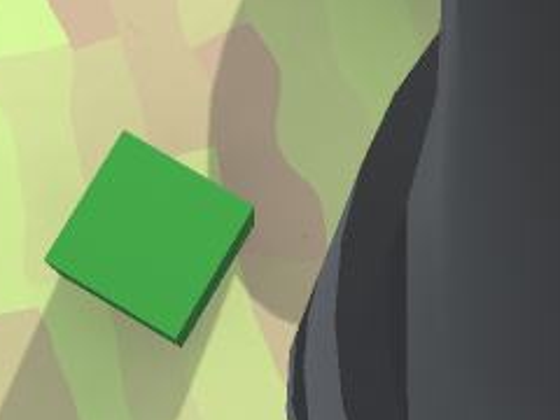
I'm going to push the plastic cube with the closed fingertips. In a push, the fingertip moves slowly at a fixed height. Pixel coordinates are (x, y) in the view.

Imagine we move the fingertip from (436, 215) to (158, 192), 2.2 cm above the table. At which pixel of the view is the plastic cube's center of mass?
(153, 241)

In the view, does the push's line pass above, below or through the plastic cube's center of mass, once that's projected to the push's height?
Above it

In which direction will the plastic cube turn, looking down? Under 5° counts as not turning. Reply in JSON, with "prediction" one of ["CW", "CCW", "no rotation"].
{"prediction": "CCW"}
